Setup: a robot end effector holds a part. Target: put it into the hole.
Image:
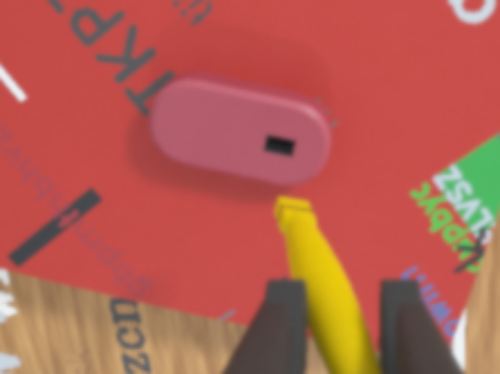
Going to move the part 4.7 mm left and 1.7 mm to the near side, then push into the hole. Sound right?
Not yet. Tilt the part's rear end 13.1° left, pivoting on its tip. Twist it 3.0° counterclockwise, as seen from its rear end. Then make that move, and push it straight in.
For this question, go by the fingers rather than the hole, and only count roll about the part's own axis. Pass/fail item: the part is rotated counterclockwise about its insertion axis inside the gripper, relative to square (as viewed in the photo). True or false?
False
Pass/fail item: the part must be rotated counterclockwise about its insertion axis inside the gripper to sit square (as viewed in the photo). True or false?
True
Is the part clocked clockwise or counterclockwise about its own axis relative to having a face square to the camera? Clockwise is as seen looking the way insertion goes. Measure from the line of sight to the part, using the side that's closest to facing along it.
clockwise
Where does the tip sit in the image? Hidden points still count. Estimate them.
[291, 206]
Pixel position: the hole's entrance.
[279, 145]
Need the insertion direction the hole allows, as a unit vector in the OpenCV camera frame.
[0.00, -0.40, 0.92]
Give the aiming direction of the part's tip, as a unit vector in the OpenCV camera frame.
[-0.22, -0.42, 0.88]
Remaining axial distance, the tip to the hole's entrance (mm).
28.6 mm
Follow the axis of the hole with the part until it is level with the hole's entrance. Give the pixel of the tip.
[298, 155]
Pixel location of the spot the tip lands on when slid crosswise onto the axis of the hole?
[269, 194]
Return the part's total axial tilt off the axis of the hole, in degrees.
13.1°
